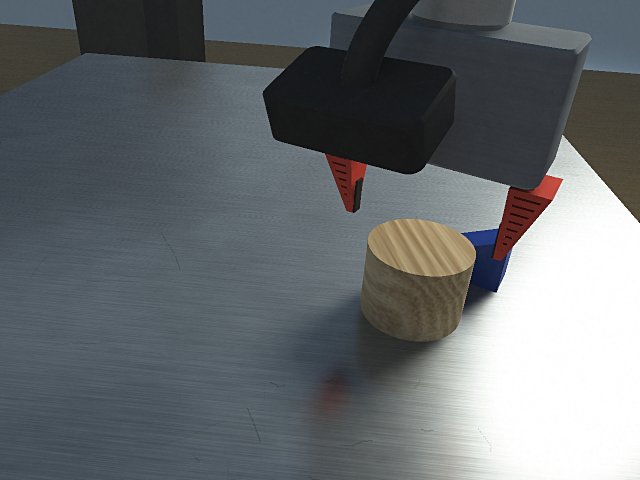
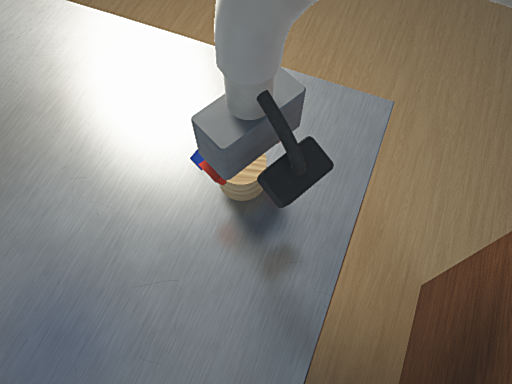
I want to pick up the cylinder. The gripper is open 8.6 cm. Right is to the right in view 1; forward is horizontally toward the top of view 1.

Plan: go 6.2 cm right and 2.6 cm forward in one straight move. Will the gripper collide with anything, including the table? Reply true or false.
false
